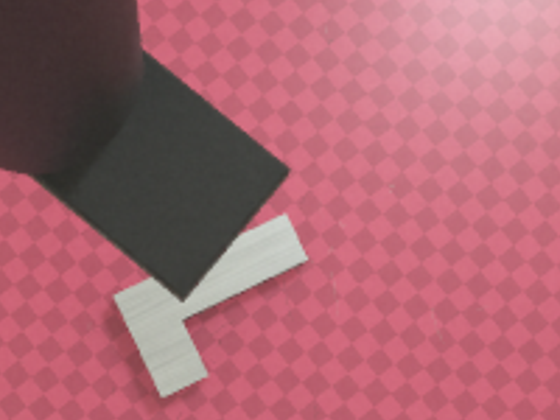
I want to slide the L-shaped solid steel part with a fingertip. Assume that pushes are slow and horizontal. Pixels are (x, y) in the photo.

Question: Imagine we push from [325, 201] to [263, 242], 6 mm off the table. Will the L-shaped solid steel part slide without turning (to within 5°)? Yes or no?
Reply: Yes
